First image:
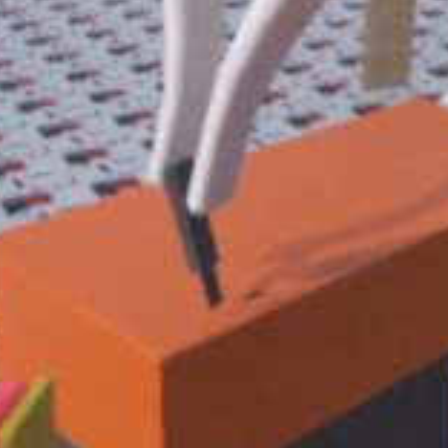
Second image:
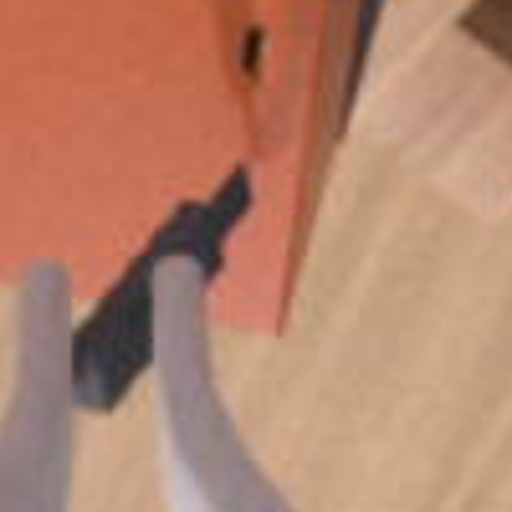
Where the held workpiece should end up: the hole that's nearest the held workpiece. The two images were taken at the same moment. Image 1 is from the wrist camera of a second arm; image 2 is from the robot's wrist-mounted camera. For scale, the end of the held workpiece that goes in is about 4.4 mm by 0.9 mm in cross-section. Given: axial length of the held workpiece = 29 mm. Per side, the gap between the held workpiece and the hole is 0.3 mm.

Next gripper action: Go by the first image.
Swing the held workpiece's tail end 14° right and 7° toward the camera, pivoting on its leading end. Twist it 15° clockwise, as seen from its tail end. Shift the held workpiece 7.4 mm right and 8.1 mm away from the camera. Then guide it straight in.
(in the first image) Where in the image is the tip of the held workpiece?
(215, 305)
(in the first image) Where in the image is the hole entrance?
(254, 295)
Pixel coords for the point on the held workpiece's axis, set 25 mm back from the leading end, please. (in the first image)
(182, 181)
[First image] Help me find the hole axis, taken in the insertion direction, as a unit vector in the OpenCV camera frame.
[-0.03, 0.91, 0.41]
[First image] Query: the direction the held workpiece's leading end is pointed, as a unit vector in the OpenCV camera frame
[0.22, 0.92, 0.31]
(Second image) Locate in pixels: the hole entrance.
(252, 50)
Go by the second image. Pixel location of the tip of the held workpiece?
(245, 180)
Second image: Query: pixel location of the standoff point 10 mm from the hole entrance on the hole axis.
(230, 108)
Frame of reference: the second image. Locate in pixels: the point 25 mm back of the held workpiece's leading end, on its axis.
(107, 354)
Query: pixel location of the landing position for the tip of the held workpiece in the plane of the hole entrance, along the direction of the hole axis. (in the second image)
(249, 166)
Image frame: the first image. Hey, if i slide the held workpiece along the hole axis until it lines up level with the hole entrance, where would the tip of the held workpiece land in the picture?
(215, 316)
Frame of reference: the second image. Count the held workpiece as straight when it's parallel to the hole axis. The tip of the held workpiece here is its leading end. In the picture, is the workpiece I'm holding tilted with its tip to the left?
No
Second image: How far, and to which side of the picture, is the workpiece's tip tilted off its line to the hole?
13° to the right
